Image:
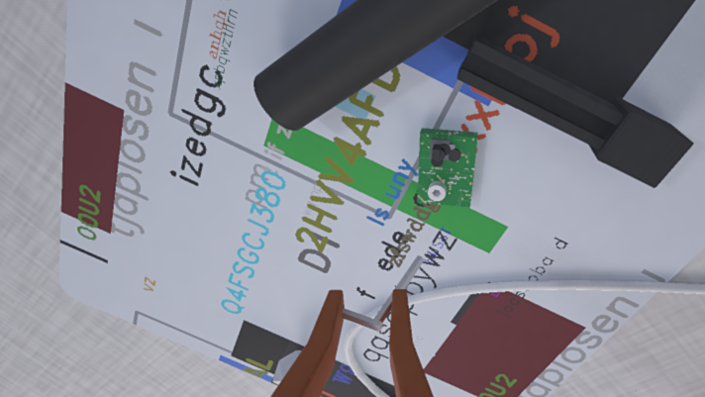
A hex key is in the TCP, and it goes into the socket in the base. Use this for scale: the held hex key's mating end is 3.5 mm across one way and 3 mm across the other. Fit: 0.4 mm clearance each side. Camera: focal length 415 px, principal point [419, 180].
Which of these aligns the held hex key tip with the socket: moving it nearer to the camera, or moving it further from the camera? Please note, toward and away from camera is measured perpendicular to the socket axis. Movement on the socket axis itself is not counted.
Further
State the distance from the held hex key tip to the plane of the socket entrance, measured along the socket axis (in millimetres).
60.2
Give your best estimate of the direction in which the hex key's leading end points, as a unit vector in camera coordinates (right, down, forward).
[0.41, -0.46, 0.78]
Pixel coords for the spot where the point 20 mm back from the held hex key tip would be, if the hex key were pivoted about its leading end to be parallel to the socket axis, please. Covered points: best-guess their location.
[411, 296]
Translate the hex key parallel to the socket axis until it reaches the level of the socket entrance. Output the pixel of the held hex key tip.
[436, 184]
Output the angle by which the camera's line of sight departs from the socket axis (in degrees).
29
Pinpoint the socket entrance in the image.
[436, 193]
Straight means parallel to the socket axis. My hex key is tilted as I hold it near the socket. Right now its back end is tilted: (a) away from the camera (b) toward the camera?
a
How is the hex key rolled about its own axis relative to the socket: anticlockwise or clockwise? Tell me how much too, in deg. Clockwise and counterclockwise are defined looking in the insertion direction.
Hard to tell from this view: probably between 5 degrees clockwise and 34 degrees anticlockwise. I'd look again from closer, or from another side.
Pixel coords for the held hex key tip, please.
[420, 258]
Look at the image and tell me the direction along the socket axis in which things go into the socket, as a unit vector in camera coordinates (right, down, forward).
[0.14, -0.45, 0.88]
